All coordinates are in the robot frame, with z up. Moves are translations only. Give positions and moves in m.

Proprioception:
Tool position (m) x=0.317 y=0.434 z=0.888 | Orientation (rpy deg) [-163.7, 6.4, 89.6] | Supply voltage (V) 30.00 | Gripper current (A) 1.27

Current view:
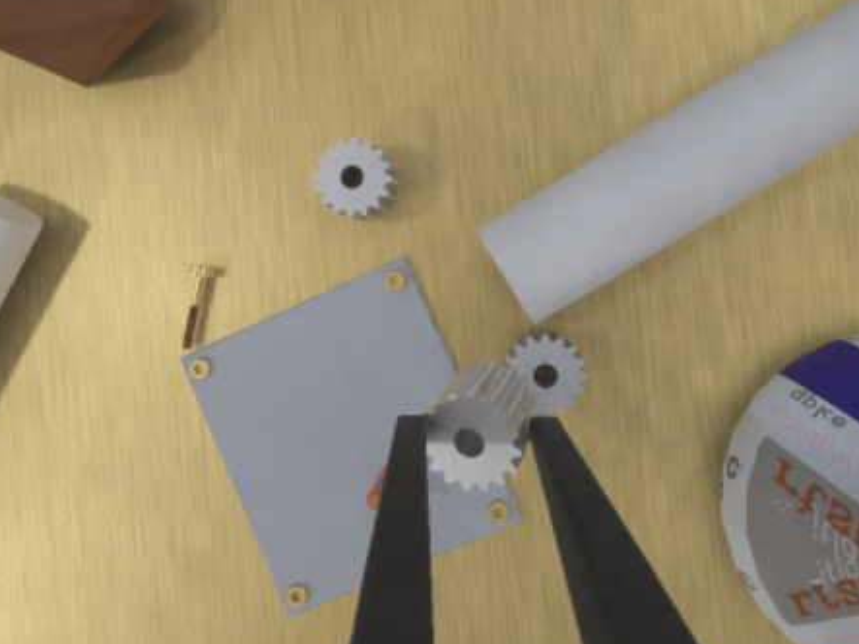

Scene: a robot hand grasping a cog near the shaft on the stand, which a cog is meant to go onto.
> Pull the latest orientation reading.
[-163.7, 6.4, 89.6]
